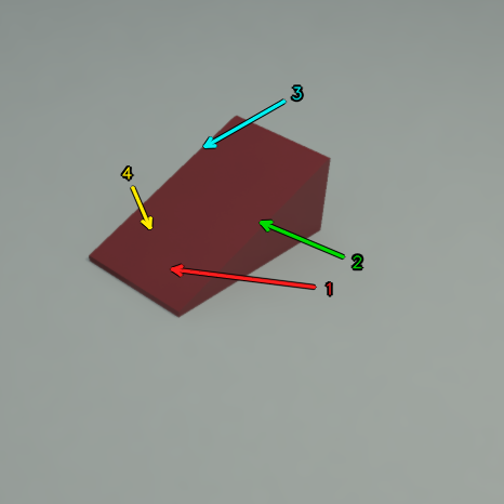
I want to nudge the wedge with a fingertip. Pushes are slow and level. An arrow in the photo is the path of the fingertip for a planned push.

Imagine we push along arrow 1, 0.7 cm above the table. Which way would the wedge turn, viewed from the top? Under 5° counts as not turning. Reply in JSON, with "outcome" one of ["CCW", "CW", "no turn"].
{"outcome": "CW"}
